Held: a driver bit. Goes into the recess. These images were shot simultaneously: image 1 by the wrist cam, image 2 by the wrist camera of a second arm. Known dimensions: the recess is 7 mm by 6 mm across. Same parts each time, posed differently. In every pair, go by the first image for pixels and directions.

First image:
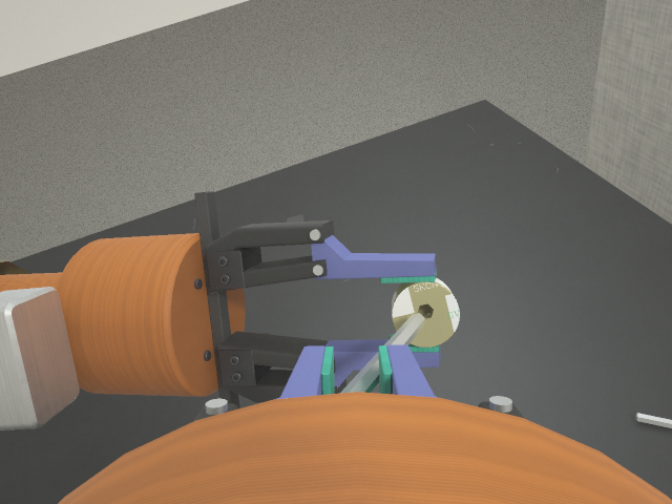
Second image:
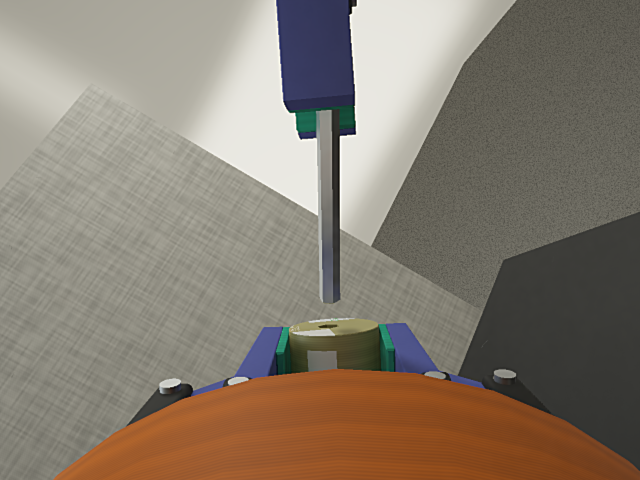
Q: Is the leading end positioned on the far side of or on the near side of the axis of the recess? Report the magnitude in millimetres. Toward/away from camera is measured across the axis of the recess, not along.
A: 0 mm
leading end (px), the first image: (418, 319)
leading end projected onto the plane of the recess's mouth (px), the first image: (417, 314)
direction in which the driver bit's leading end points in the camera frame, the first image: [0.42, -0.20, 0.89]

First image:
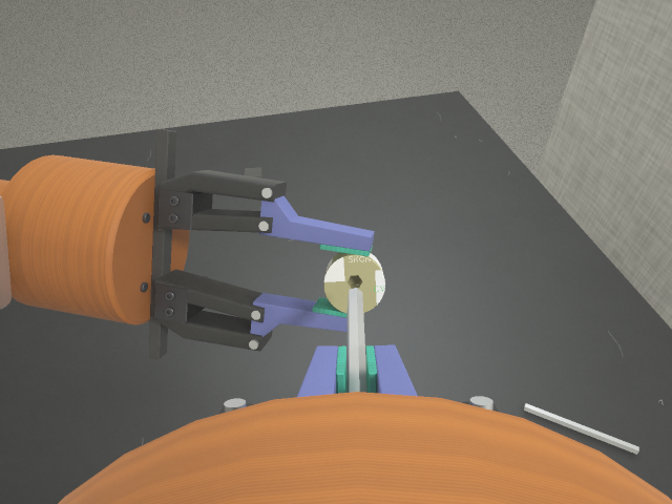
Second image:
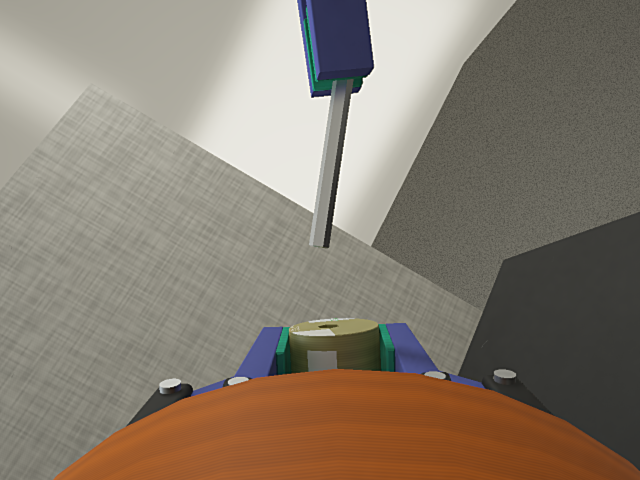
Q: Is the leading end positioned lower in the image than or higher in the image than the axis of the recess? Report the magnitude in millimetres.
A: higher, 2 mm
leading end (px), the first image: (354, 293)
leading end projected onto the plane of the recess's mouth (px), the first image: (354, 278)
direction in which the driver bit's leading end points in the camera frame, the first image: [0.03, -0.40, 0.92]

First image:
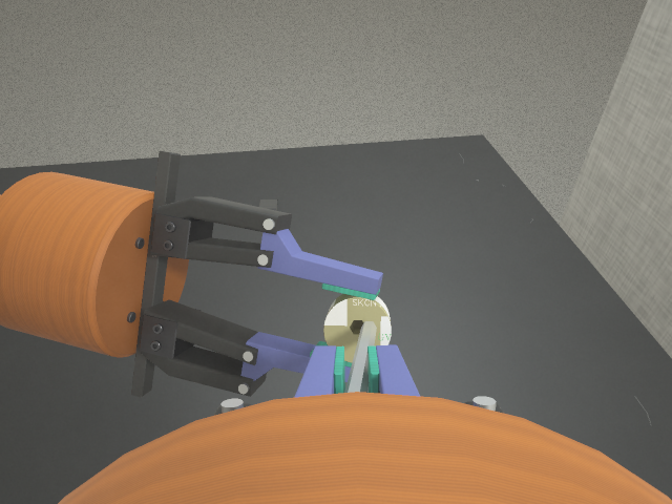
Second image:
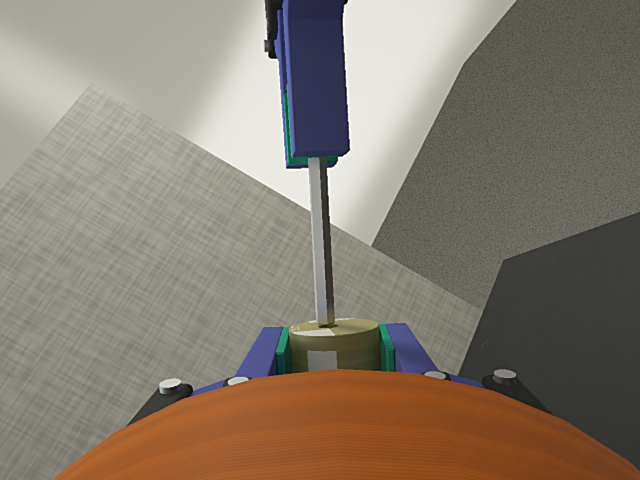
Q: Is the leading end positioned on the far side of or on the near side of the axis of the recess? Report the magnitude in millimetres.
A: 0 mm
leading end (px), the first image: (369, 327)
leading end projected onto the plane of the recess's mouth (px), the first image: (369, 327)
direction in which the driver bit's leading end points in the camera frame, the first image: [0.12, -0.12, 0.98]
